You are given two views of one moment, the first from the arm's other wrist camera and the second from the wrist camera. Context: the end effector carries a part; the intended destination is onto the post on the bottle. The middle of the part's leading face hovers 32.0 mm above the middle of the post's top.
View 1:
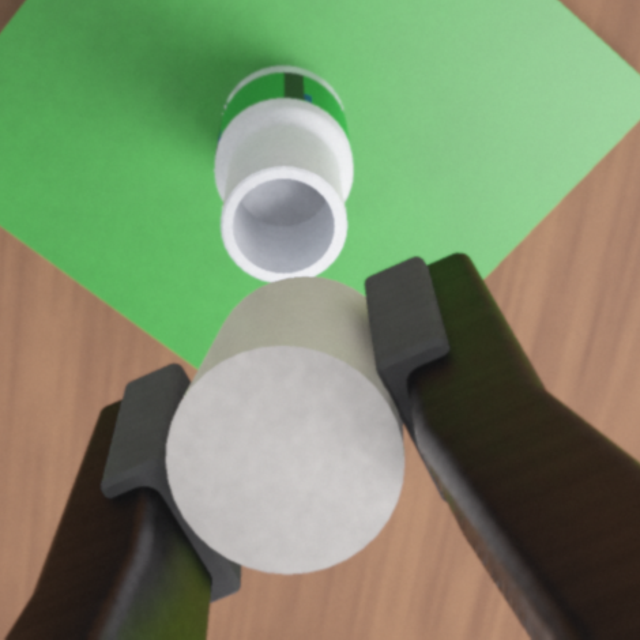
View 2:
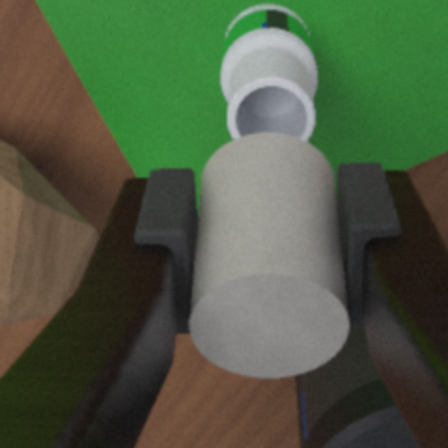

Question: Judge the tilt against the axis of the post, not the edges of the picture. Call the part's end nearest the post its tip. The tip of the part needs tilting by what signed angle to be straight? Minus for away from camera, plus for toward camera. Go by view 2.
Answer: -13°
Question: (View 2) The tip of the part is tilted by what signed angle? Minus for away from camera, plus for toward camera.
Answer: +13°
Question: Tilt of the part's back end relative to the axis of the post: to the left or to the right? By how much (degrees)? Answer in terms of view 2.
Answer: 1 deg left
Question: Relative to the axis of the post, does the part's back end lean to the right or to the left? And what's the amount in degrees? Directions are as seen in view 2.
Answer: 1 deg left
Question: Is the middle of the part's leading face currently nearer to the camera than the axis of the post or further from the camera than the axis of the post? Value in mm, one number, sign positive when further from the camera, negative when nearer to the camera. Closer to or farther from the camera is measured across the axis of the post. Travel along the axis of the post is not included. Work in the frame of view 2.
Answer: -3.2
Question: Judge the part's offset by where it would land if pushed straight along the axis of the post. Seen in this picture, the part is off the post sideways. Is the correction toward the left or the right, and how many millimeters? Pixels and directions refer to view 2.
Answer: Toward the right, 0.9 mm
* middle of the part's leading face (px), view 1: (306, 367)
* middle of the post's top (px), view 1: (283, 226)
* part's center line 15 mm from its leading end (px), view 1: (295, 414)
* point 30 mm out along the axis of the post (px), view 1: (283, 336)
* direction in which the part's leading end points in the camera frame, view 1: [0.05, -0.17, 0.98]
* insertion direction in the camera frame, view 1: [-0.03, -0.37, 0.93]
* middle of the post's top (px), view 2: (271, 119)
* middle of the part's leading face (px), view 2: (268, 185)
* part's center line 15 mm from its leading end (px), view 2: (268, 259)
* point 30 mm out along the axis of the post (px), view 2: (275, 198)
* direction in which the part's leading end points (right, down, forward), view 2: [-0.02, -0.57, 0.82]
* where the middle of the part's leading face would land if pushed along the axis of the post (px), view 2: (265, 102)
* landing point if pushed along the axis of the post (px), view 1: (302, 245)
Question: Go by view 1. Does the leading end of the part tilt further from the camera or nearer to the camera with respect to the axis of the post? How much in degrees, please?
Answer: 12 deg further
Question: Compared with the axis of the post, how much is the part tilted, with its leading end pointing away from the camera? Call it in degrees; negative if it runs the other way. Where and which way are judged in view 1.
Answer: 12
